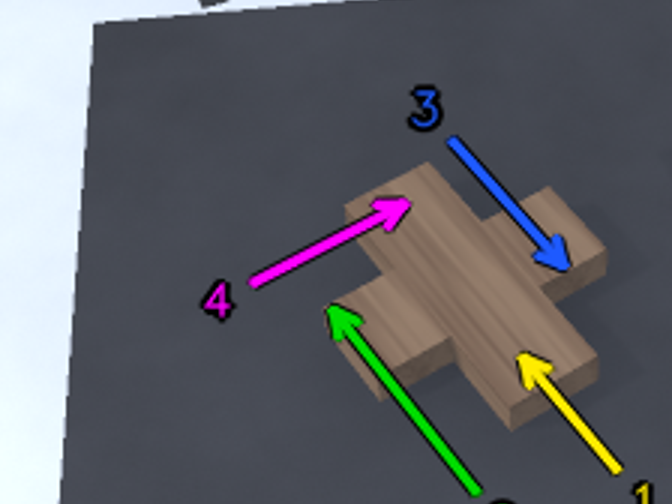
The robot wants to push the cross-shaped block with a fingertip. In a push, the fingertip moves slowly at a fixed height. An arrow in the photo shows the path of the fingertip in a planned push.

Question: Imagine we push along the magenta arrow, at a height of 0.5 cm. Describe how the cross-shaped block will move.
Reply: It slides, and turns clockwise by about 20° (seen from above).
